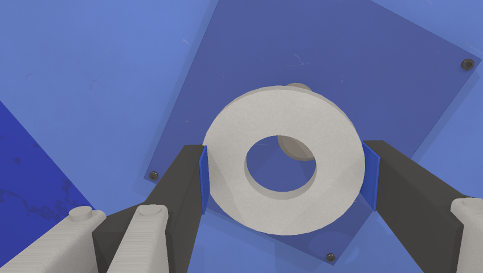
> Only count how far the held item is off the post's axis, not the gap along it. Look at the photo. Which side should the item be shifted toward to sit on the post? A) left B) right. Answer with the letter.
B

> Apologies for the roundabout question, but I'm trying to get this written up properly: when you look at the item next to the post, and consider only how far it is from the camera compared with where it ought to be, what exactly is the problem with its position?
It's too far from the camera

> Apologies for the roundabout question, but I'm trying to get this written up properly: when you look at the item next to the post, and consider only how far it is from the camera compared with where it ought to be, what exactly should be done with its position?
Move it closer to the camera

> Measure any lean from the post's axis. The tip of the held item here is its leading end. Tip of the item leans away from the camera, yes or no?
No

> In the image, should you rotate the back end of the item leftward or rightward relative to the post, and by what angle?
Rightward, 5°

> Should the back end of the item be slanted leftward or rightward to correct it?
It should be slanted rightward.
